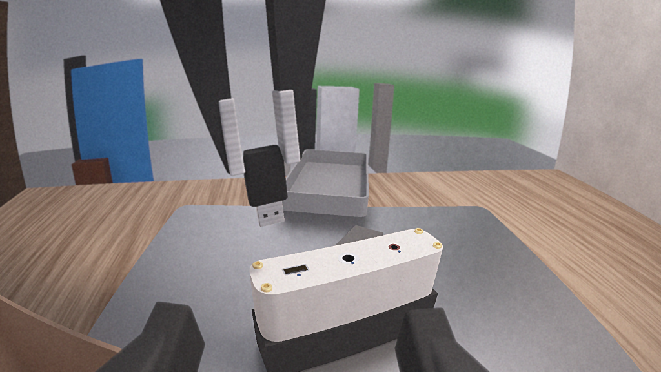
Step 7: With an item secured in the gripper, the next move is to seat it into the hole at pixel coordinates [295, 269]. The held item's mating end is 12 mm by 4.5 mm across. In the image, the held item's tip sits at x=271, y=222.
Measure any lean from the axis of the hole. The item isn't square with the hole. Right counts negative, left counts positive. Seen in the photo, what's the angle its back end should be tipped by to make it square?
-5°

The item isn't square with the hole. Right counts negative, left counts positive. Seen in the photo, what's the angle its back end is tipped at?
5°
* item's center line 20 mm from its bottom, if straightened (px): x=269, y=182

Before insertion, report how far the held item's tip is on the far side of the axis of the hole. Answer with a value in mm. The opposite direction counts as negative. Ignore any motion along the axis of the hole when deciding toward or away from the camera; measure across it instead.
-3.6
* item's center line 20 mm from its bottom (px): x=265, y=184
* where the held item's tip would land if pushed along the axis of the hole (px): x=274, y=274

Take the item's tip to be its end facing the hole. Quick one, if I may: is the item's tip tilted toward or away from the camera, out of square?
Away

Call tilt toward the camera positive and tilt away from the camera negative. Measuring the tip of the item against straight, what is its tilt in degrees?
-4°
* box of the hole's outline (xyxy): [283, 264, 308, 274]
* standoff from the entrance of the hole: 31.1 mm
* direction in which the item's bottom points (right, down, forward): [0.03, 0.89, 0.45]
